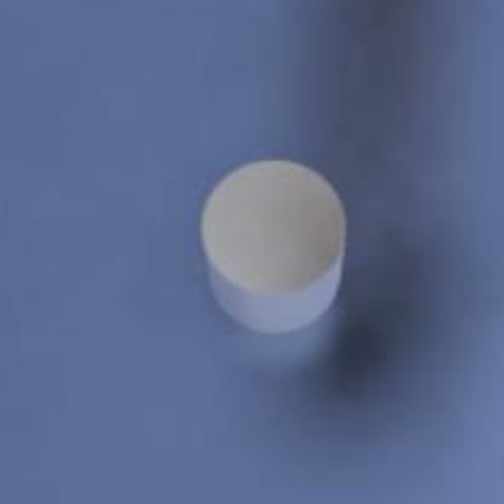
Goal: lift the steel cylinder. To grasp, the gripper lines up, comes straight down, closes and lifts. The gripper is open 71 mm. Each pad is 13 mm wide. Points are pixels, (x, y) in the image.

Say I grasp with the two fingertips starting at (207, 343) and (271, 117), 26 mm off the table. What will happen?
It's held firmly, and lifts cleanly.
